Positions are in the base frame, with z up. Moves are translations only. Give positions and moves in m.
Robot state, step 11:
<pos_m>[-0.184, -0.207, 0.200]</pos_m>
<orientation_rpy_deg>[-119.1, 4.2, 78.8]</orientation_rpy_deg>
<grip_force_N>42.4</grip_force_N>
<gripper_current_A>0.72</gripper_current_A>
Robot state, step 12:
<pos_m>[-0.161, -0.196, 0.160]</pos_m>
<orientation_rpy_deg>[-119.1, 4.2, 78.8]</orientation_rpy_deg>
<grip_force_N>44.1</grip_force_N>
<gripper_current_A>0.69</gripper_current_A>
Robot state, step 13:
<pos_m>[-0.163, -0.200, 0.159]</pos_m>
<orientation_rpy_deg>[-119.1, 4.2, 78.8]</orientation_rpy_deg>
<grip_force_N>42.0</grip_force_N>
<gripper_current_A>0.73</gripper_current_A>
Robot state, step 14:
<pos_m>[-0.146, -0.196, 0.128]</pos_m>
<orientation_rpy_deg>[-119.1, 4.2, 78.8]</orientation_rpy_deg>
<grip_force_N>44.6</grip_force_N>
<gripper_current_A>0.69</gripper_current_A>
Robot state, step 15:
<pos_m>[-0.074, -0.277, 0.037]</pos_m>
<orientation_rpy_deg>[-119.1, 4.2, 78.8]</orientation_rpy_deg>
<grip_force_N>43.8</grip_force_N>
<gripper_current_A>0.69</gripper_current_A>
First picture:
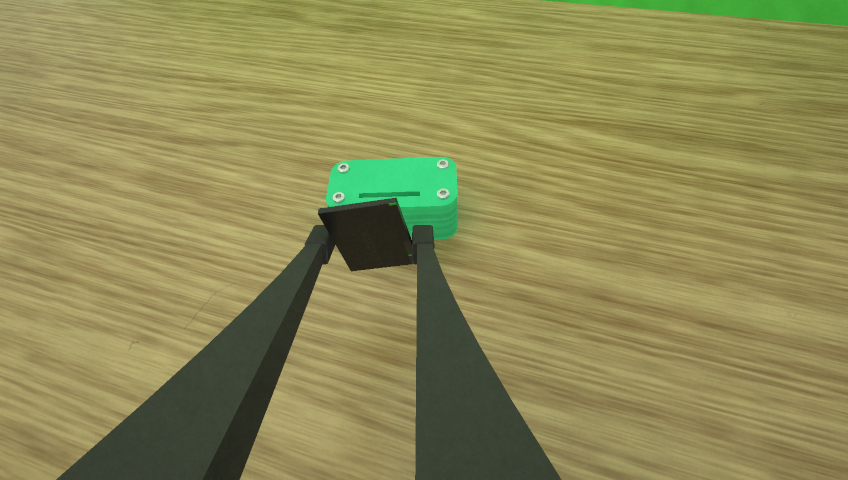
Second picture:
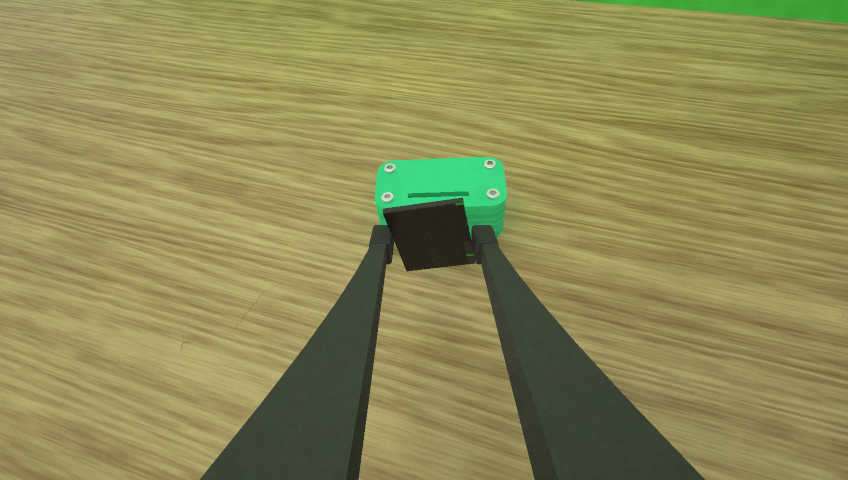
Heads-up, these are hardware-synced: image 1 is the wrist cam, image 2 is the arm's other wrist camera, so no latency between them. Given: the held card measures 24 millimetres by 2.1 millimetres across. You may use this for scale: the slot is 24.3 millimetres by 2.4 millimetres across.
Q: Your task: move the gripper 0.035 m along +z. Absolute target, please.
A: [-0.074, -0.277, 0.072]
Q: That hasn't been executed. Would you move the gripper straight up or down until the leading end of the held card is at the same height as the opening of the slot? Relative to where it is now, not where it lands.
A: [0.000, 0.000, -0.003]
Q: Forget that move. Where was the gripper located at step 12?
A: [-0.161, -0.196, 0.160]
